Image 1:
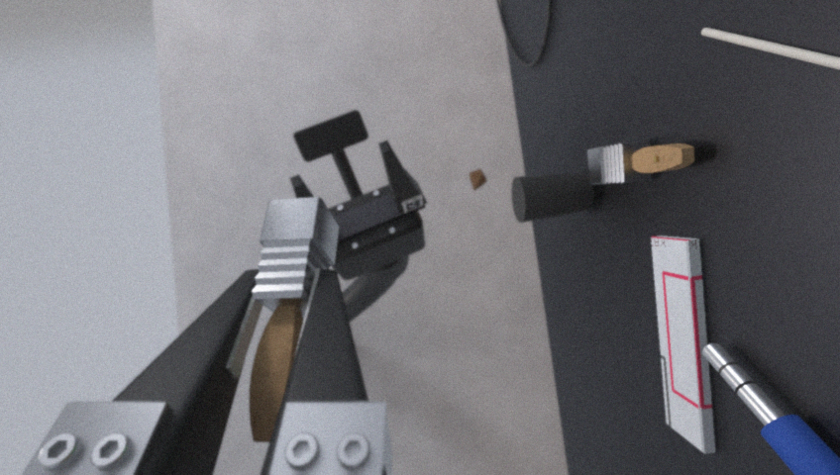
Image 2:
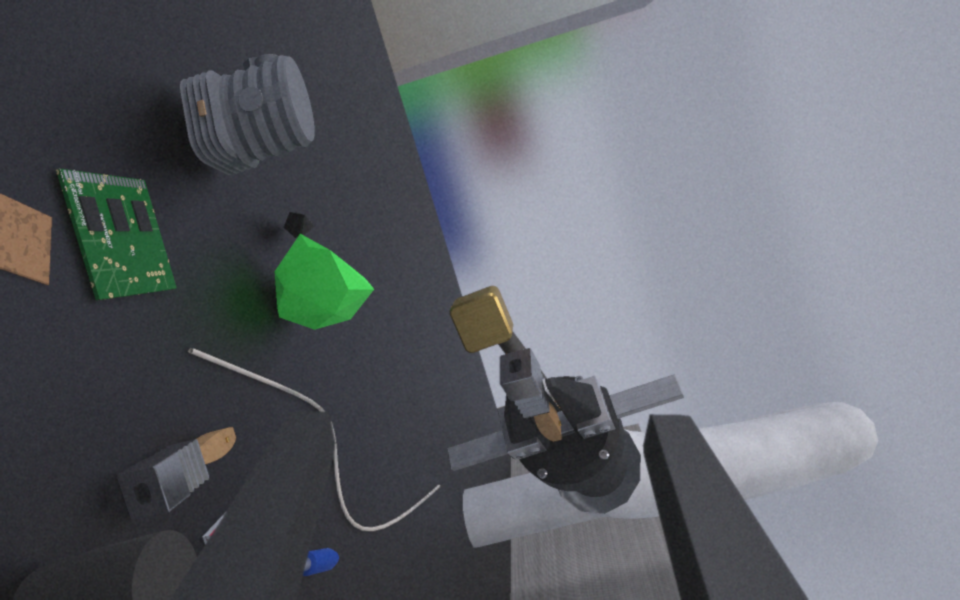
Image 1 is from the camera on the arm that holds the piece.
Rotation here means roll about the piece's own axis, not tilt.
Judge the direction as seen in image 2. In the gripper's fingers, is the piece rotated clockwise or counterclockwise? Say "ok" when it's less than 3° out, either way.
clockwise
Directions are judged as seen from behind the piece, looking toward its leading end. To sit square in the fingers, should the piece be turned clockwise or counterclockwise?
clockwise
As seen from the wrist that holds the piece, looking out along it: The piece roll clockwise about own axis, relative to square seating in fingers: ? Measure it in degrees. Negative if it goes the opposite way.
-7
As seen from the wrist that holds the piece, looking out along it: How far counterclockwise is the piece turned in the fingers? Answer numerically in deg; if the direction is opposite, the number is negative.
7
